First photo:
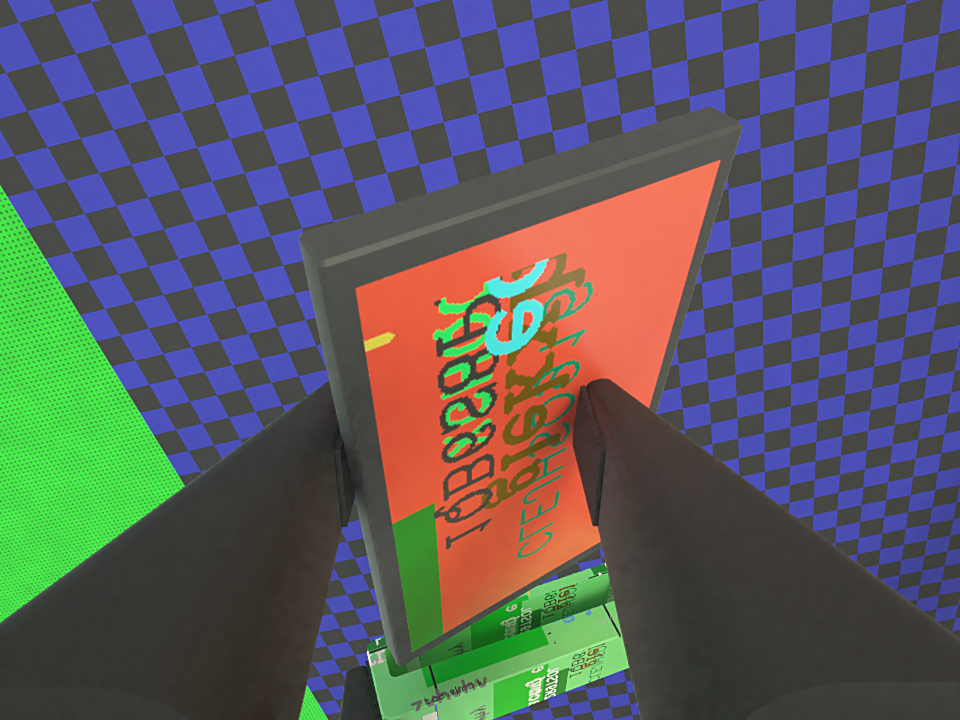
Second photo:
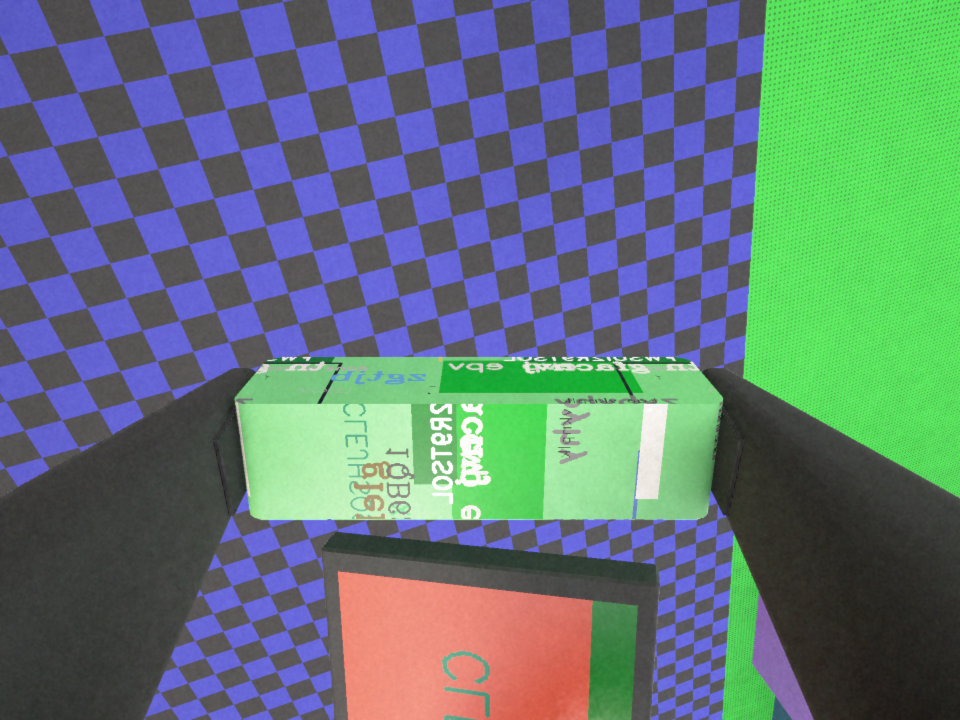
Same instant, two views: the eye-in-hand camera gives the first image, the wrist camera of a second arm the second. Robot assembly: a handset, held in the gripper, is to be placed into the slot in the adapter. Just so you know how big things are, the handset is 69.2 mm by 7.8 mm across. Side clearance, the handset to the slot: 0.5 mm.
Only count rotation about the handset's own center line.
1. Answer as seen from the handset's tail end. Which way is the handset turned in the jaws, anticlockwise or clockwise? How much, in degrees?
30.8 deg anticlockwise
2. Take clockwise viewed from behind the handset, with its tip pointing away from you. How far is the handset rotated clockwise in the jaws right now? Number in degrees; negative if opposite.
-30.8
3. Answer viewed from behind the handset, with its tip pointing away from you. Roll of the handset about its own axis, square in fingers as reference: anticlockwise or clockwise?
Anticlockwise
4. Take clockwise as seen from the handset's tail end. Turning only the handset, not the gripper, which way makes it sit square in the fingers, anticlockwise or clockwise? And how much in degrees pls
30.8 deg clockwise
